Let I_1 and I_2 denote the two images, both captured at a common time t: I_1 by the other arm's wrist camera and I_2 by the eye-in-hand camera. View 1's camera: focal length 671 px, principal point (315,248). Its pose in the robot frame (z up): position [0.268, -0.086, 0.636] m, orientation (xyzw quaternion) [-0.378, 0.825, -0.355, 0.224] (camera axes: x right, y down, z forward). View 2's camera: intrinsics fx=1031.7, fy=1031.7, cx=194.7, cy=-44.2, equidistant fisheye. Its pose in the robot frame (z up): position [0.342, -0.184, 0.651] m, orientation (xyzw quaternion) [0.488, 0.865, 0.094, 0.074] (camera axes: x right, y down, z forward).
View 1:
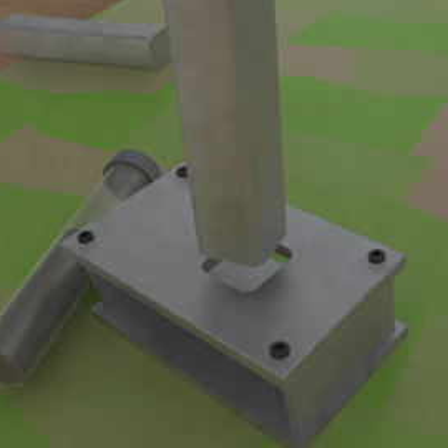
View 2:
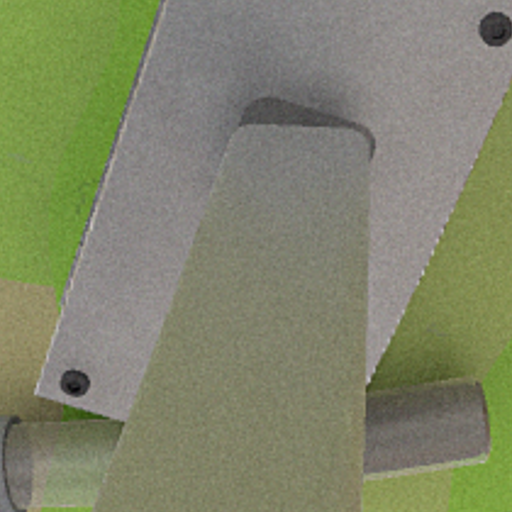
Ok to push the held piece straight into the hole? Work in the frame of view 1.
No. Swing the held piece's rear end 6° to the left and 5° nearer to the camera, pivoting on its tip. Roll it 18° clockwise, as seen from its rear end. Then slide it straight in.
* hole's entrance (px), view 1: (247,259)
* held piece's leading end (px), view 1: (243,242)
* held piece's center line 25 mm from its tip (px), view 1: (235,155)
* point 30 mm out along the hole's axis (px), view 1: (225,165)
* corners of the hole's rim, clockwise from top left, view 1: (196,267), (245,228), (297,252), (248,295)
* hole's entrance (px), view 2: (294,171)
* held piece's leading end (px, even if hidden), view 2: (297,189)
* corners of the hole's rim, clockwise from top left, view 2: (252,90), (383,131), (333,246), (207,209)
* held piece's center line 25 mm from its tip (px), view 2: (282,279)
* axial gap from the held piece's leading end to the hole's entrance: 6.1 mm
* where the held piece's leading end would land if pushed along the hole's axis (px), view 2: (295,170)
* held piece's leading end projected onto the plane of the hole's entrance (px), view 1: (247,260)

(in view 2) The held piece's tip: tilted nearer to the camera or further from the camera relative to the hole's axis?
further

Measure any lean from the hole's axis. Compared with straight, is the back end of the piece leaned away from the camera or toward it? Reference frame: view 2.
Toward the camera
